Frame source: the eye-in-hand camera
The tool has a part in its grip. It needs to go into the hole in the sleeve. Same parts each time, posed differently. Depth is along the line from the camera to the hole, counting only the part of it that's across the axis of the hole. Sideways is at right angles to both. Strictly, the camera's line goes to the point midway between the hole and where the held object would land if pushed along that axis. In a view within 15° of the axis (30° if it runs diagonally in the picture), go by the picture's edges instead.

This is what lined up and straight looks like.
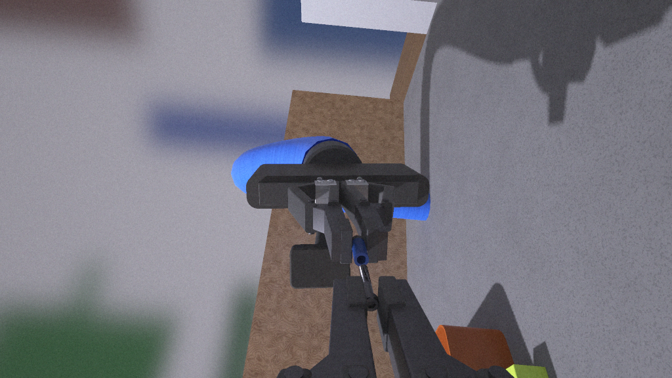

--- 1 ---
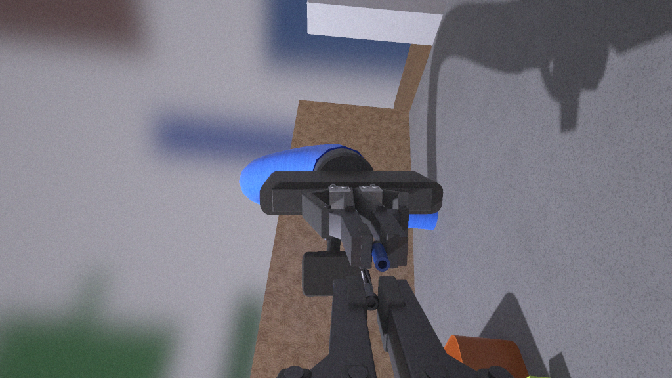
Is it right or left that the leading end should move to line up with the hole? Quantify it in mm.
9 mm right
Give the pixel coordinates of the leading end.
(365, 272)
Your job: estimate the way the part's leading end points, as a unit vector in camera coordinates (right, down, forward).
[0.02, -0.16, 0.99]

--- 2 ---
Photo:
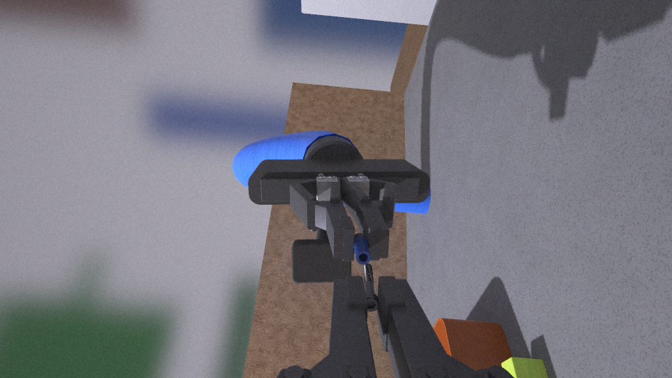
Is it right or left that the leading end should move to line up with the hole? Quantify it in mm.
1 mm left
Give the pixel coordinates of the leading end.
(367, 267)
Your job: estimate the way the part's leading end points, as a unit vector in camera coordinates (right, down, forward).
[0.06, -0.27, 0.96]

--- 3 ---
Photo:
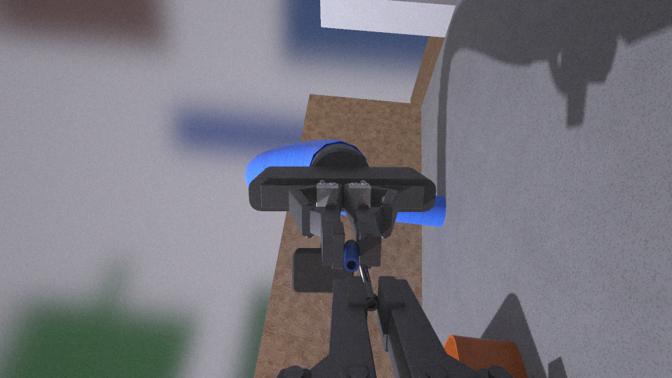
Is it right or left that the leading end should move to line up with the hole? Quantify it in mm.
5 mm left
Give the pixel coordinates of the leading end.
(363, 268)
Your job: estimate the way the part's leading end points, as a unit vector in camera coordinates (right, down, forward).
[-0.01, -0.25, 0.97]

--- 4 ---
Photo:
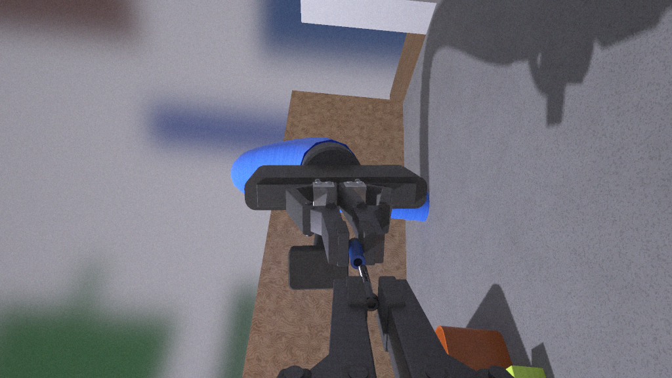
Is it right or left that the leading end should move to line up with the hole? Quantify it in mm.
2 mm left
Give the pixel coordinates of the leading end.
(362, 268)
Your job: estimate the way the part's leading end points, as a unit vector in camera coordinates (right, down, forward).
[-0.02, -0.25, 0.97]

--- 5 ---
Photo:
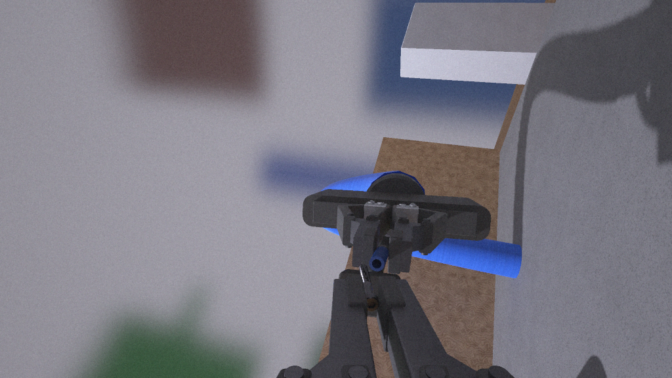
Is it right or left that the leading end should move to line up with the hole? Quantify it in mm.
4 mm right
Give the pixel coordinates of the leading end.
(363, 268)
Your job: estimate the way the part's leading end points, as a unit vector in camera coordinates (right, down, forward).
[-0.01, -0.25, 0.97]

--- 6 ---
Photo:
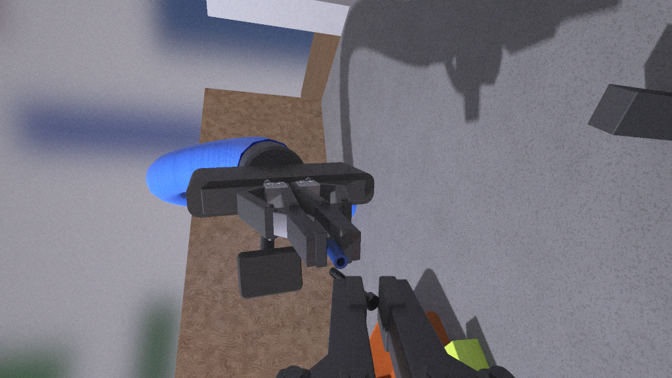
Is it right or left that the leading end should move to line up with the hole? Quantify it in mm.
7 mm right
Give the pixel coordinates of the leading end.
(332, 271)
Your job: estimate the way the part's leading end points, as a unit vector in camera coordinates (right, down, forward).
[-0.51, -0.22, 0.83]
